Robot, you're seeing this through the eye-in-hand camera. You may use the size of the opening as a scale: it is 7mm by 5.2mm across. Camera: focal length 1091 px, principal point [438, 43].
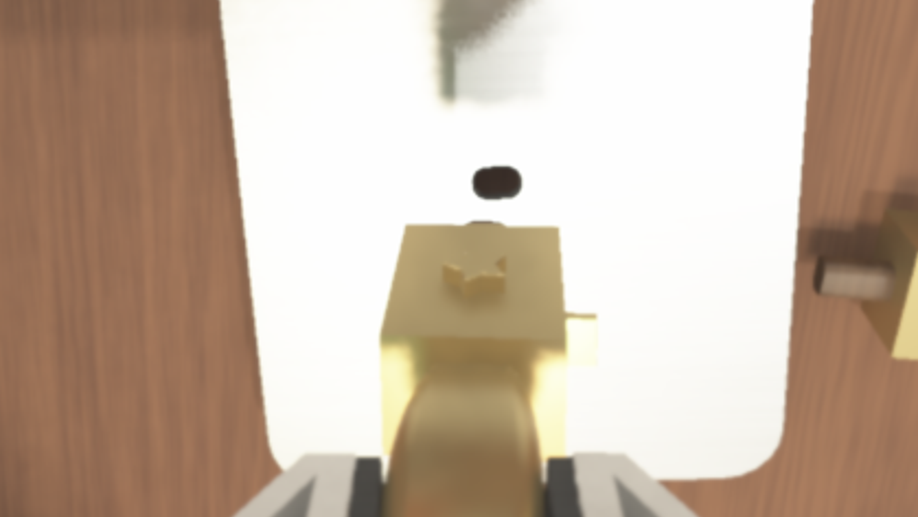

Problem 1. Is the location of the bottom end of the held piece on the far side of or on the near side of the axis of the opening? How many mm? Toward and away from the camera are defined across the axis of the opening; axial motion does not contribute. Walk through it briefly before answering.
Tip at [485, 234], opening at [497, 182]
Gap along the axis ≈ 21.8 mm
Pushed straight in, it lands at [481, 161]
Its miss has a component of 22.0 px to the near side
Scale that way ≈ 6.23 px/mm
Offset = 22.0 / 6.23 = 3.5 mm
Final answer: near side, 3.5 mm
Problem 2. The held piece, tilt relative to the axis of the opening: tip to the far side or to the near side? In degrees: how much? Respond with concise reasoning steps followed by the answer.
If it were straight, the held piece would be seen about 28° from end-on
It's seen about 27° from end-on
Its back end leans 28 - 27 = 1° to the near side, so its tip points to the far side
Final answer: far side, 1°
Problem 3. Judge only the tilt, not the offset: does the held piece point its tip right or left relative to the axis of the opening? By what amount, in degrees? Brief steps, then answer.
Tip at [485, 234]
30 mm back along its center line: [475, 371]
If it were straight, that would be at [492, 378]
The difference has a component of 17.0 px left
At about 9.95 px/mm, that's 17.0 / 9.95 = 1.7 mm
Its back end leans asin(1.7 / 30) = 3° that way, so its tip points right
Final answer: right, 3°
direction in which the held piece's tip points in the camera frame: [0.08, -0.29, 0.95]
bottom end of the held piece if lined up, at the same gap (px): [503, 257]
